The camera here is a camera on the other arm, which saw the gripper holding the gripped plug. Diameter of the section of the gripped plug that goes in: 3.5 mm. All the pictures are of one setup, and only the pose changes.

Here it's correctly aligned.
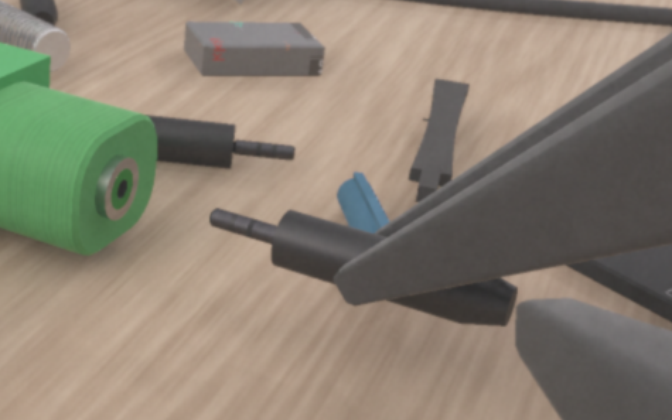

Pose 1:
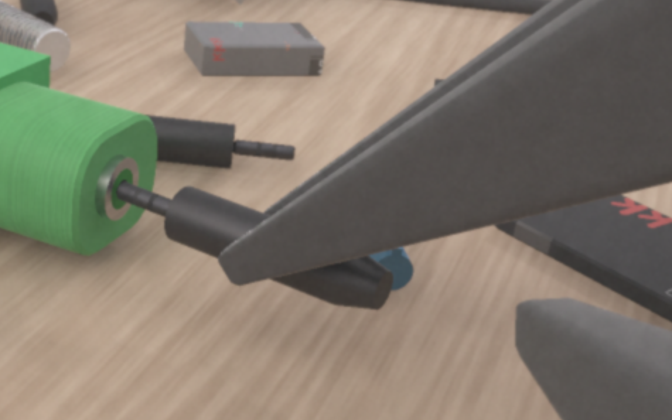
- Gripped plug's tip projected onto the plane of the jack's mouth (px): (118, 189)
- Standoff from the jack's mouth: 0.3 mm

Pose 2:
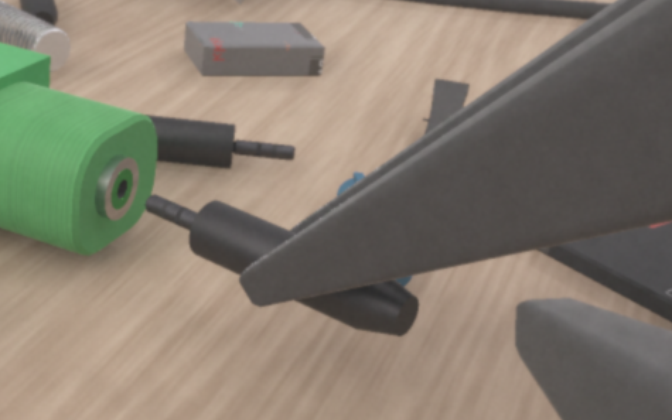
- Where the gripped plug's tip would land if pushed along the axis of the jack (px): (112, 190)
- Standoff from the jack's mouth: 7.9 mm
